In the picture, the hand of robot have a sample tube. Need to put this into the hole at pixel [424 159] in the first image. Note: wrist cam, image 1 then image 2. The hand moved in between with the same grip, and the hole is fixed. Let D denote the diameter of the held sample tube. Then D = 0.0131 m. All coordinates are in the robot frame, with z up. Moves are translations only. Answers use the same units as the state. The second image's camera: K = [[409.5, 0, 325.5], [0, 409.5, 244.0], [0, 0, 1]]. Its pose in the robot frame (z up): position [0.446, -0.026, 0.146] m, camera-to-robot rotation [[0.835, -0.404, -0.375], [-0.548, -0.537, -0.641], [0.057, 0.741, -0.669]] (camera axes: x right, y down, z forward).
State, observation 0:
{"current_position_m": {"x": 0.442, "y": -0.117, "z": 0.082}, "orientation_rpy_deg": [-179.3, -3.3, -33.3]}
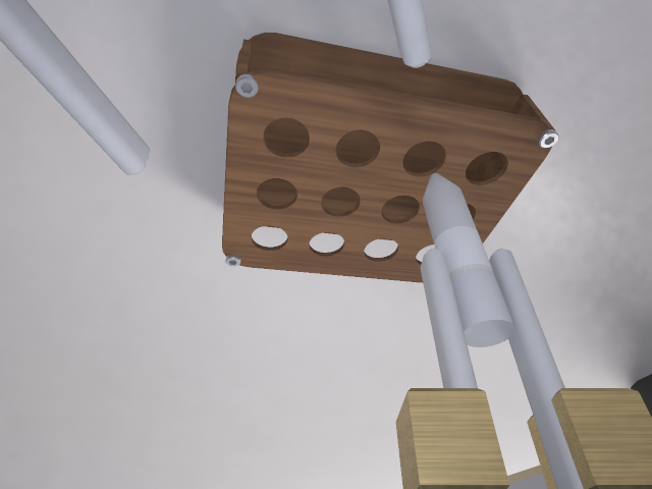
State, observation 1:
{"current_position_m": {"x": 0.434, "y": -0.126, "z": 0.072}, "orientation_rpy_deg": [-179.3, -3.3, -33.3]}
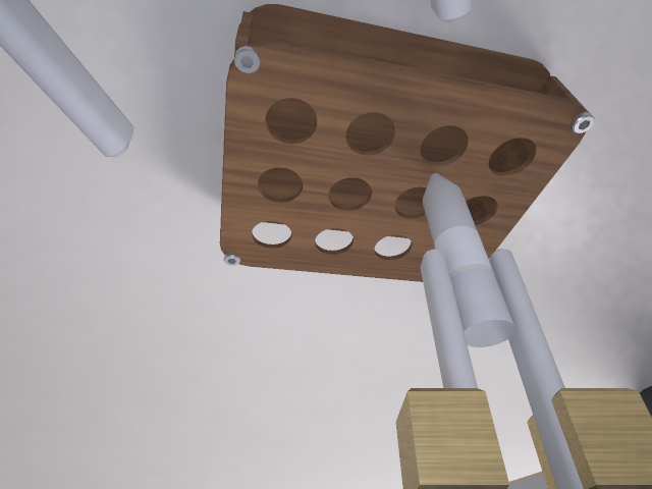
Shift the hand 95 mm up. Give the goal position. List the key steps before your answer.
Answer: Now at {"x": 0.434, "y": -0.126, "z": 0.072}
Move by {"x": 0.000, "y": 0.000, "z": 0.095}
x: 0.434 + 0.000 = 0.434
y: -0.126 + 0.000 = -0.126
z: 0.072 + 0.095 = 0.167
Final answer: {"x": 0.434, "y": -0.126, "z": 0.167}
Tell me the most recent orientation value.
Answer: [-179.3, -3.3, -33.3]
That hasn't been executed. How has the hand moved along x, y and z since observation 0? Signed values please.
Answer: {"x": -0.008, "y": -0.009, "z": -0.010}
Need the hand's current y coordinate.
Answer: -0.126 m
